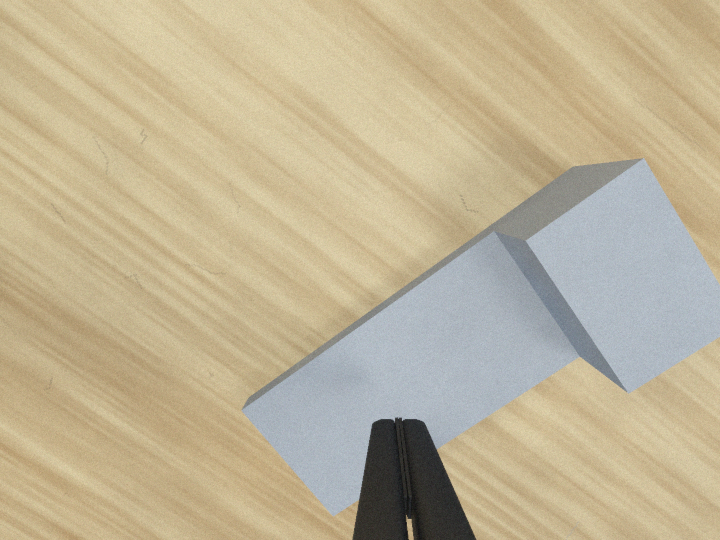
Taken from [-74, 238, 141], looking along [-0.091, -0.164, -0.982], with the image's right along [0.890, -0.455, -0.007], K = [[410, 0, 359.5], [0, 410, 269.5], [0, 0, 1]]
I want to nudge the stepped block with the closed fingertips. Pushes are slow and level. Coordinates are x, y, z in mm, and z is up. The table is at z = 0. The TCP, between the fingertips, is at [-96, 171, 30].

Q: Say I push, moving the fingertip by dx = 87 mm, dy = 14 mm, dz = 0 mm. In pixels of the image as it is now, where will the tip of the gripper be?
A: [662, 253]

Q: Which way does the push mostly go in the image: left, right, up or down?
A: right

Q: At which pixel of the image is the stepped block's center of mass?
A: [505, 321]

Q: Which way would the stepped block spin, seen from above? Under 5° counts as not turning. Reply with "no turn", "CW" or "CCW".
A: no turn

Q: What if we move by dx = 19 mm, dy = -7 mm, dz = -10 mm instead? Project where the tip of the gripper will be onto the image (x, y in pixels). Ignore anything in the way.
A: [458, 403]

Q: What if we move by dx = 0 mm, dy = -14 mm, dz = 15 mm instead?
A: [425, 500]
